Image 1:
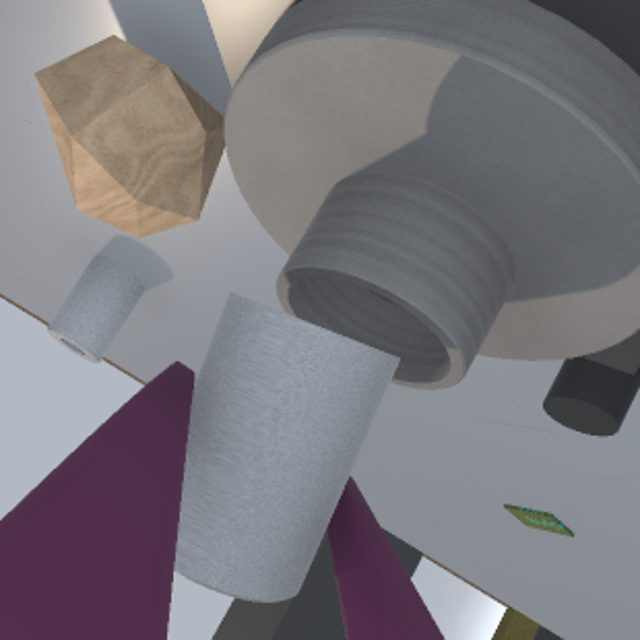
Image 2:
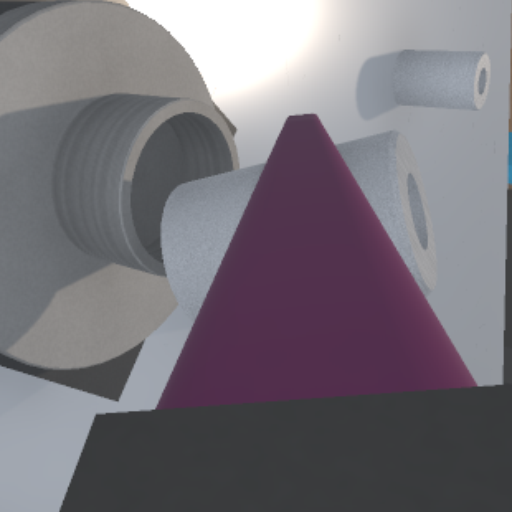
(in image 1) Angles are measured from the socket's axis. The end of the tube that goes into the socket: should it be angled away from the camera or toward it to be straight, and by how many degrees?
Away from the camera, 22°
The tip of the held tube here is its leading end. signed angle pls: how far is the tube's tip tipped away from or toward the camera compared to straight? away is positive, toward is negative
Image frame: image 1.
-22°
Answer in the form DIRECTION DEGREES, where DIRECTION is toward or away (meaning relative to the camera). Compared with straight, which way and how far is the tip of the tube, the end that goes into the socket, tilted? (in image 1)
toward 22
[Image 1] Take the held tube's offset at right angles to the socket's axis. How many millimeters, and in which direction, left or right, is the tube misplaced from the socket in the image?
9 mm, left
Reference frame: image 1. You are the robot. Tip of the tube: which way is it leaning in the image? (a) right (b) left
b
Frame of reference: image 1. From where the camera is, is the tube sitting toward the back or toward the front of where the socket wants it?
front
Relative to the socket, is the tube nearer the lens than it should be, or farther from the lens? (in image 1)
Nearer
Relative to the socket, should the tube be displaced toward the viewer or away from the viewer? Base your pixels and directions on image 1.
Away from the viewer
